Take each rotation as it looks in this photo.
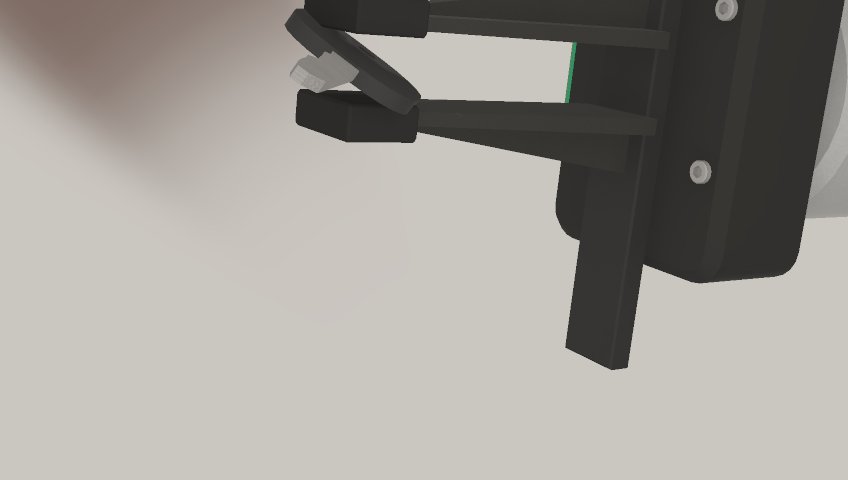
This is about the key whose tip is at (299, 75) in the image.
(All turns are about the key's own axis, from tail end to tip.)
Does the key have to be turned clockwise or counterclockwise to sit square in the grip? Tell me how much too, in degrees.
Counterclockwise, 31°
